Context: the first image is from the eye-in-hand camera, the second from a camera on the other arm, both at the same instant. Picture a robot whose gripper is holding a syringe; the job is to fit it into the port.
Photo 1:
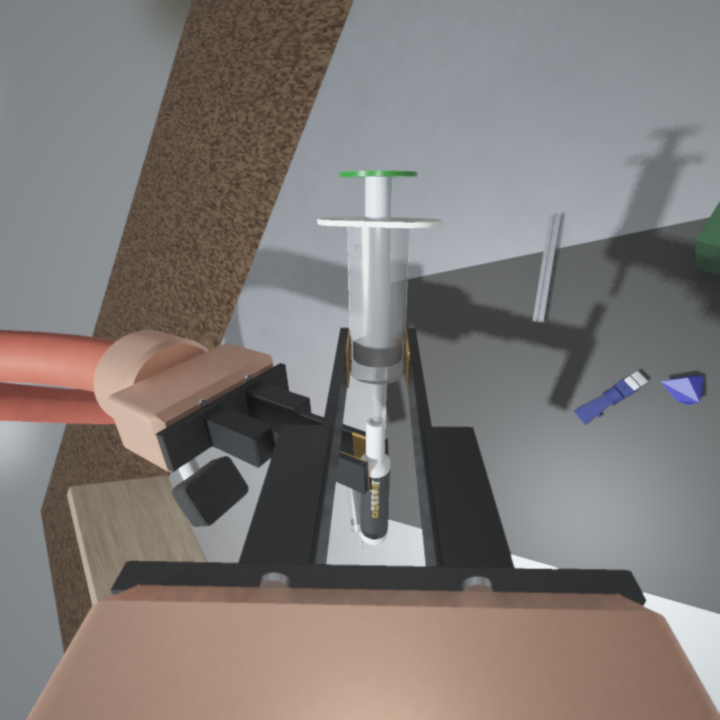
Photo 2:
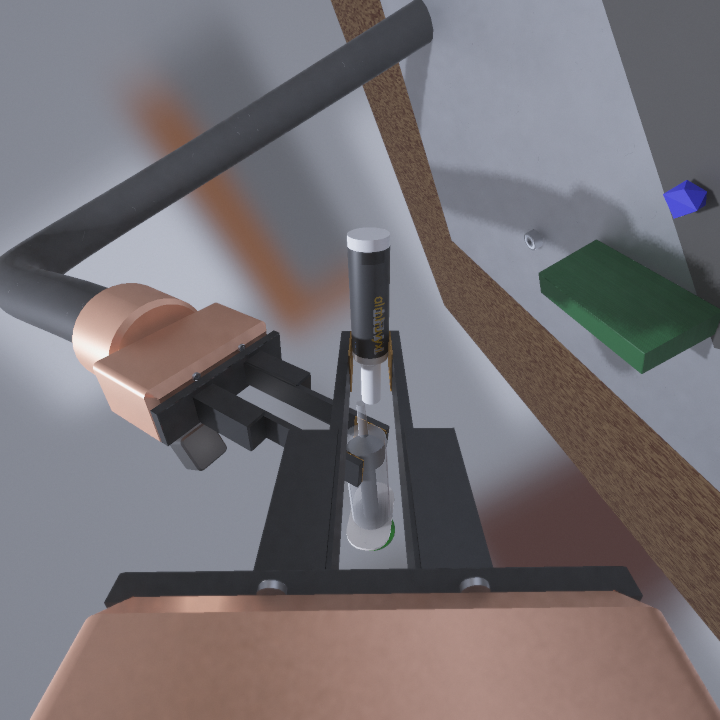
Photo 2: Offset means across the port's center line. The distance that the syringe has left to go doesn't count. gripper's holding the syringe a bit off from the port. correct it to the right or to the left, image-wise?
to the right

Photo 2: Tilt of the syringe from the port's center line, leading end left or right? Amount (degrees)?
Left, 3°

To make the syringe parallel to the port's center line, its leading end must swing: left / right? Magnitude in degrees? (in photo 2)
Right, 3°

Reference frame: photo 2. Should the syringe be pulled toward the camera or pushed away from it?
pulled

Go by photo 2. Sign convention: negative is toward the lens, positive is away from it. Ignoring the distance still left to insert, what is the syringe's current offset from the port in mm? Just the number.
4

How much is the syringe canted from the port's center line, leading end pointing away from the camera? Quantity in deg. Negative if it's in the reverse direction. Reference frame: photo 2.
2
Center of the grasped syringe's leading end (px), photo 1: (377,418)
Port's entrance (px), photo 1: (375,421)
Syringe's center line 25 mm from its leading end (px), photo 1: (377,366)
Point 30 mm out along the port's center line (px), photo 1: (376,363)
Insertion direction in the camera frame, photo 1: [-0.01, 0.89, 0.45]
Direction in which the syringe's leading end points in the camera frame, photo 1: [0.00, 0.92, 0.39]
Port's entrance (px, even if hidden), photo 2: (371,398)
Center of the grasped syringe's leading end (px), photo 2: (360,403)
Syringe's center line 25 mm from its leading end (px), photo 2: (364,442)
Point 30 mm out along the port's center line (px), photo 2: (372,444)
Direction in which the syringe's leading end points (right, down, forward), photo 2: [-0.06, -0.85, -0.53]
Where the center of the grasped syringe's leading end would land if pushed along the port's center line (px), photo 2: (360,393)
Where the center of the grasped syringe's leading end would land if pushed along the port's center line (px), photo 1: (377,430)
